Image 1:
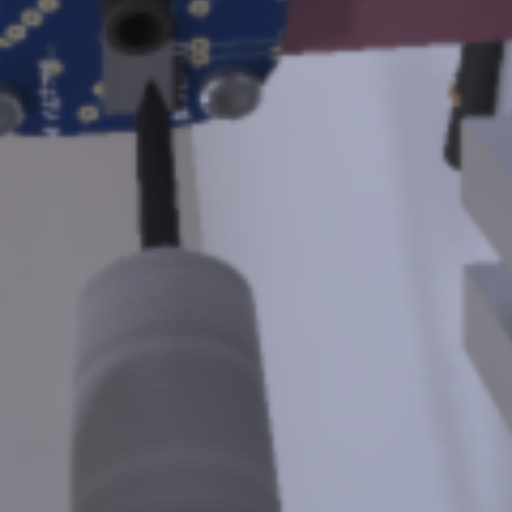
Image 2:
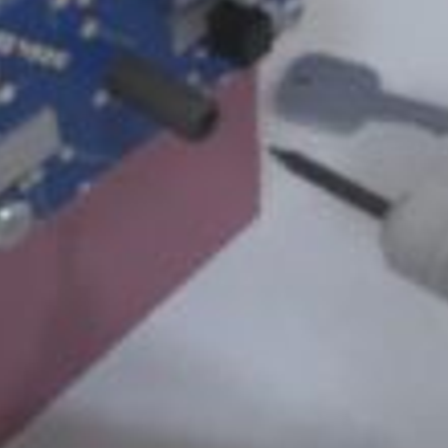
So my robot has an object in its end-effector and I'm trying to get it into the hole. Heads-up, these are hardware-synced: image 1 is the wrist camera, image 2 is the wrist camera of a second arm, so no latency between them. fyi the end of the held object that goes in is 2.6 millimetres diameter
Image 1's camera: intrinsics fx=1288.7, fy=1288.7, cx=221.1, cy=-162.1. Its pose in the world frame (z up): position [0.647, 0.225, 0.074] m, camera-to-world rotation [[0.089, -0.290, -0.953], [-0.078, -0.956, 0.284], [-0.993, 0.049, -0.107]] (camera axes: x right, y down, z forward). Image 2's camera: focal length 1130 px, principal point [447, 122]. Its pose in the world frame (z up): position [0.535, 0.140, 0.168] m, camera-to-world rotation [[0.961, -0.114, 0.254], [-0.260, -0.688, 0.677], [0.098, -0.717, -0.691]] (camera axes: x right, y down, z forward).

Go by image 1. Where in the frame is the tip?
[151, 79]
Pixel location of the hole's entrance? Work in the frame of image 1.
[139, 30]
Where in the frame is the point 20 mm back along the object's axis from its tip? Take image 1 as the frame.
[163, 297]
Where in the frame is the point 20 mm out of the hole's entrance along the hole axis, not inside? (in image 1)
[157, 221]
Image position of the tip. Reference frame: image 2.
[266, 147]
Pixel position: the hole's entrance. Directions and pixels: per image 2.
[206, 123]
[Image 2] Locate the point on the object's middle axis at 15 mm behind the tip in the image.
[368, 202]
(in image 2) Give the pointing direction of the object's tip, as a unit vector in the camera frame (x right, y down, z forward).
[-0.84, -0.41, 0.36]
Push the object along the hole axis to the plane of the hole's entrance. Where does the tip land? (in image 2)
[217, 118]
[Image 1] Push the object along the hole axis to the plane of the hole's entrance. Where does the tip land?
[144, 13]
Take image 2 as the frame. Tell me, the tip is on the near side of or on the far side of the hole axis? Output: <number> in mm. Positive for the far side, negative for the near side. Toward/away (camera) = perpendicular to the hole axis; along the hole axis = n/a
1.4
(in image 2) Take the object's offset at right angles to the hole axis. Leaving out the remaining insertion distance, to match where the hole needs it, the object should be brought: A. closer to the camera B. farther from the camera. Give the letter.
A
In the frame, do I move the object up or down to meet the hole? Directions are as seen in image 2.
down
